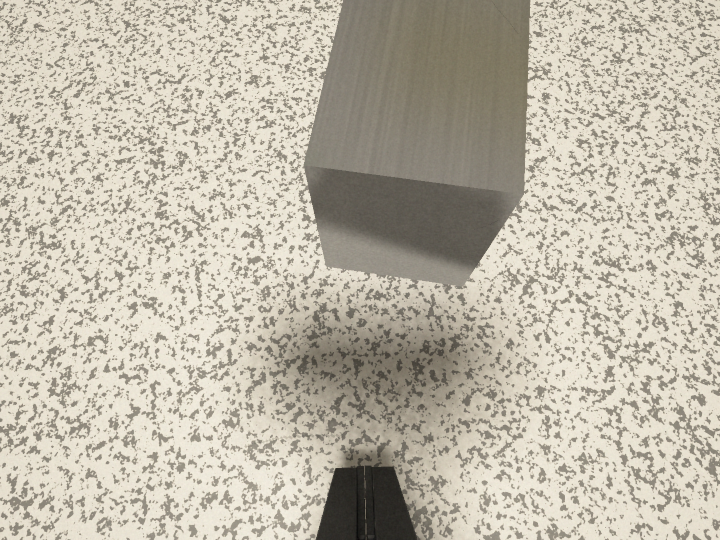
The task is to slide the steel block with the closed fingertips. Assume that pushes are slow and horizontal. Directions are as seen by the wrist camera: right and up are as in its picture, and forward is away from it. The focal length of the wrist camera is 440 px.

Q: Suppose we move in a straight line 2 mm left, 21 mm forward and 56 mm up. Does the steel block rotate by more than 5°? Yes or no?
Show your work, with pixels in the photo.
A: The push goes from [364, 476] to [354, 221].
In the photo, it goes mostly up.
The center of mass is at [412, 153]. Projected to the push's height, it's at [408, 179].
The push's line passes left of the center of mass.
Pushing up, left of the center of mass, turns it clockwise.
Answer: Yes

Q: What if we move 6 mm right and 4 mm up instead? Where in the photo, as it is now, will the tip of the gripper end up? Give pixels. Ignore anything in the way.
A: [393, 459]

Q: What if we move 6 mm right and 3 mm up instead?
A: [393, 463]
